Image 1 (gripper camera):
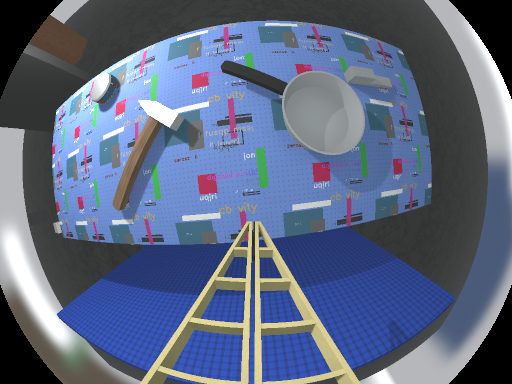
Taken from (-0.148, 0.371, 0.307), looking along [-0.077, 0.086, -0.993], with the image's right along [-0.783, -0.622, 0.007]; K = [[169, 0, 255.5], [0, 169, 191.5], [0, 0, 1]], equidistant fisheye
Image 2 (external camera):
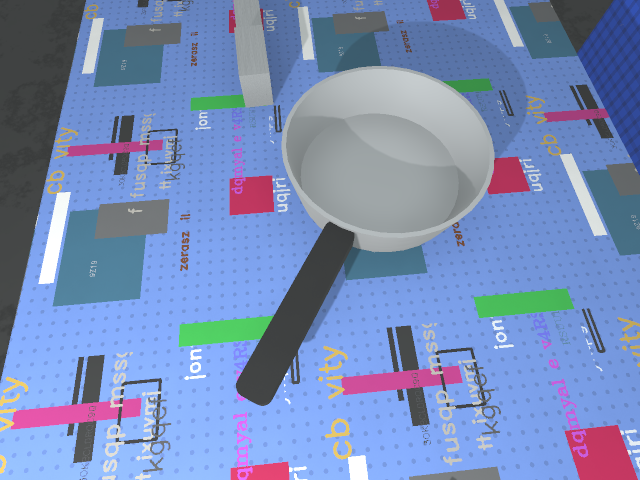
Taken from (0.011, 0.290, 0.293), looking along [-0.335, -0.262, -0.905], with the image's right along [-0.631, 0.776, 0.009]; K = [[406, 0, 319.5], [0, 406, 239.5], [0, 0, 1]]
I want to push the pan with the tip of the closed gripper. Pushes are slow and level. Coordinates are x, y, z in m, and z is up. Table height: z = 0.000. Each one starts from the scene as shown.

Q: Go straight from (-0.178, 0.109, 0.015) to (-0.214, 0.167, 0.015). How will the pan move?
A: It slides, and turns clockwise by about 30° (seen from above).

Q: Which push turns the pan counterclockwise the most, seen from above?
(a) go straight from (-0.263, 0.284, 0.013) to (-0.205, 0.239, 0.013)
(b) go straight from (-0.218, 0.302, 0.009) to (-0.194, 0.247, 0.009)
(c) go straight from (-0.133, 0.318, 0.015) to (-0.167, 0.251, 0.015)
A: (c)

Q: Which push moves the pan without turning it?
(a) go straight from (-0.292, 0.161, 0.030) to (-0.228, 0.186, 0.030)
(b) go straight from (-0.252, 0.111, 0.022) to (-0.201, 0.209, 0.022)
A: (a)
